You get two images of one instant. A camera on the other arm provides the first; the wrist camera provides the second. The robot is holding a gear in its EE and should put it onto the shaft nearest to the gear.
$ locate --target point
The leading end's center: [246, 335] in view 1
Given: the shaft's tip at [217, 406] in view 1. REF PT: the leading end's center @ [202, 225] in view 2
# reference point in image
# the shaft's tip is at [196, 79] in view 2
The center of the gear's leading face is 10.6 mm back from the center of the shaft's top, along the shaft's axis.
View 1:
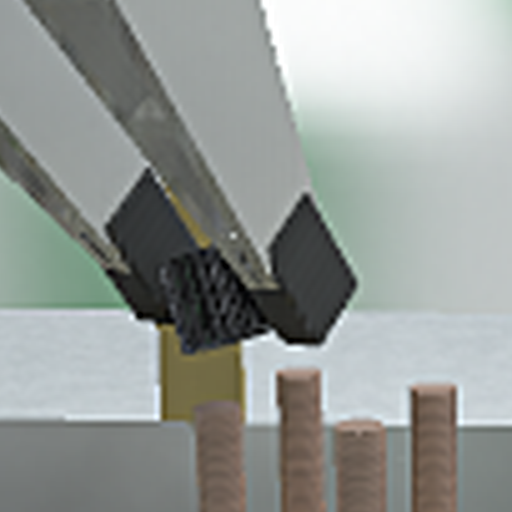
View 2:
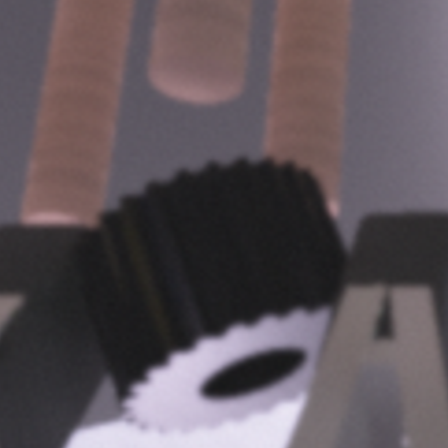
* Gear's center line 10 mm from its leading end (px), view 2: [236, 323]
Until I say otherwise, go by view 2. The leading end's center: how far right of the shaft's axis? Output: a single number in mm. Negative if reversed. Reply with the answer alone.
+1.9
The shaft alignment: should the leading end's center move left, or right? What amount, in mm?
1.9 mm left
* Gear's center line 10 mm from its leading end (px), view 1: [229, 278]
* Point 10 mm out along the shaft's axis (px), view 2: [184, 181]
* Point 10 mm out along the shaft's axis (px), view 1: [215, 347]
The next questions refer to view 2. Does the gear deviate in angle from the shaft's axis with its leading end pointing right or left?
Left
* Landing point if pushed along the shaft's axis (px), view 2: [213, 121]
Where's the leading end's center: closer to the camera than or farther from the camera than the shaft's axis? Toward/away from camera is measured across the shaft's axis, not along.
Farther
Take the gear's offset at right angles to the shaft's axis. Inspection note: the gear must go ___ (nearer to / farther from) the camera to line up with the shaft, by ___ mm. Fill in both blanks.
Nearer to, 7.3 mm
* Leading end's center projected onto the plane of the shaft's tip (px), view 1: [248, 397]
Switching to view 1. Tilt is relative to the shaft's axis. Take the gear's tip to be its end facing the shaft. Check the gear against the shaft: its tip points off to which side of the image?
Right
